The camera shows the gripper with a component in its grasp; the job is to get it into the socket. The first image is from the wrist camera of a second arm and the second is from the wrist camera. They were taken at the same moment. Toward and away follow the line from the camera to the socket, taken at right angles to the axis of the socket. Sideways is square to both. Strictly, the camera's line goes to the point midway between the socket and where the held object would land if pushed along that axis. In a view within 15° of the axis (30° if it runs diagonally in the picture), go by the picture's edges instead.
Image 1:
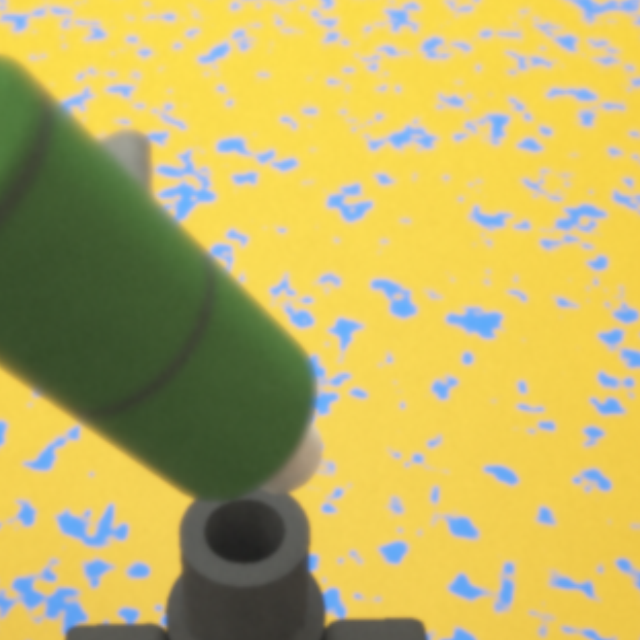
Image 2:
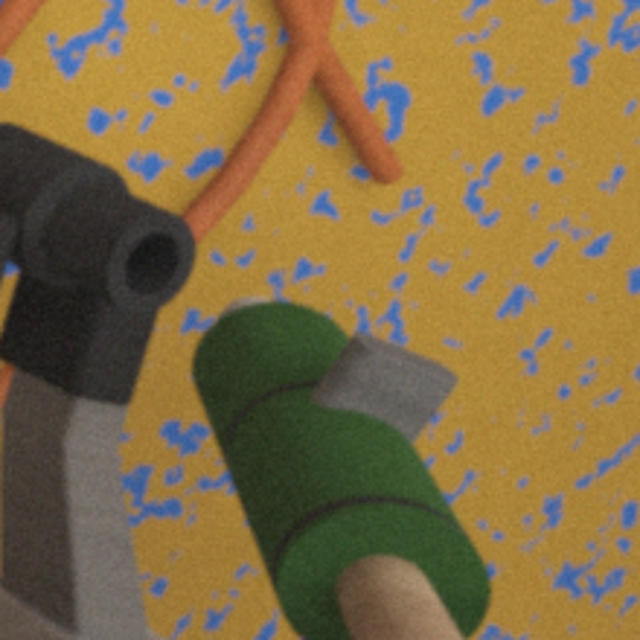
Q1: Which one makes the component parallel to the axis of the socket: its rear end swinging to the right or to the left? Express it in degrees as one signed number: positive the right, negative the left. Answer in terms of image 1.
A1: 29.3
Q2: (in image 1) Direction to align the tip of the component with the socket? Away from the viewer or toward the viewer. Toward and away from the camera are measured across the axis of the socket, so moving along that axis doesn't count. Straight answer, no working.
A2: Away
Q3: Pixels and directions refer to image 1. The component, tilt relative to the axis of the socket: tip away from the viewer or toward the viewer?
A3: Away
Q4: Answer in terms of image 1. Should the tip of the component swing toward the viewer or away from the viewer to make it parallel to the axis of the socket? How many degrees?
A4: Toward, 16.5°
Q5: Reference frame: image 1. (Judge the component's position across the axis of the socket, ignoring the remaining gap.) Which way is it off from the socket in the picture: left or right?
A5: Right
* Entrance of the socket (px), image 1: [244, 530]
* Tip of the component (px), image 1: [288, 456]
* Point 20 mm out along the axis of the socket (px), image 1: [242, 328]
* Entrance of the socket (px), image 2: [152, 264]
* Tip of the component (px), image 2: [251, 324]
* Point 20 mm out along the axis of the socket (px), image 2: [339, 361]
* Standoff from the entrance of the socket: 9.2 mm
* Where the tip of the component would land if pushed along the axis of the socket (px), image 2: [171, 281]
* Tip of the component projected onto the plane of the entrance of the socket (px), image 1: [286, 542]
